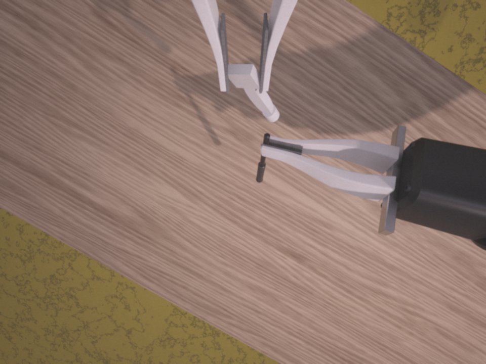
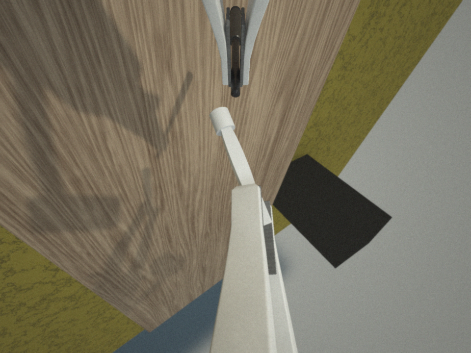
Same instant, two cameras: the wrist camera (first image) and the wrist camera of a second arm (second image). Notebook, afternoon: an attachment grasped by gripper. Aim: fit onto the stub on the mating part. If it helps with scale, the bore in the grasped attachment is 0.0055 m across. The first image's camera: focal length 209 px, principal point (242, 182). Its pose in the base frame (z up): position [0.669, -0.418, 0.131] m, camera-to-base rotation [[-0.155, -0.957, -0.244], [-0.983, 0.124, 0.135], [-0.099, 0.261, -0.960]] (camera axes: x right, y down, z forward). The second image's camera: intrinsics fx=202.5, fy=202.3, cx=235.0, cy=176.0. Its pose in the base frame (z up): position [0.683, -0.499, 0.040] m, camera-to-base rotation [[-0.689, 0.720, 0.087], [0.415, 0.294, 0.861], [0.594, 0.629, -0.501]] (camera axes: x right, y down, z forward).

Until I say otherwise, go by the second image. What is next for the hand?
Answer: Swing the attachment's back end 22 degrees left and 19 degrees towards the camera, pivoting on its leading end. Shift the attachment 8.5 mm right. Then guide it straight on.
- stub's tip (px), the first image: (267, 134)
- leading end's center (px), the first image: (273, 115)
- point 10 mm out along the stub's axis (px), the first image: (268, 127)
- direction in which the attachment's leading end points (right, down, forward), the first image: [0.43, 0.12, 0.90]
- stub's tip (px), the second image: (235, 95)
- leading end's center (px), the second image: (218, 112)
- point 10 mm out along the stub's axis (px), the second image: (235, 108)
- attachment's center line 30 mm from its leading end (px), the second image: (240, 167)
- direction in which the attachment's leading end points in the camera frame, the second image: [-0.36, -0.92, 0.16]
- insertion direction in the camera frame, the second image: [0.00, -0.87, 0.49]
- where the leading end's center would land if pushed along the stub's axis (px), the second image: (219, 94)
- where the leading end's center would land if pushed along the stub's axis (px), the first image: (271, 126)
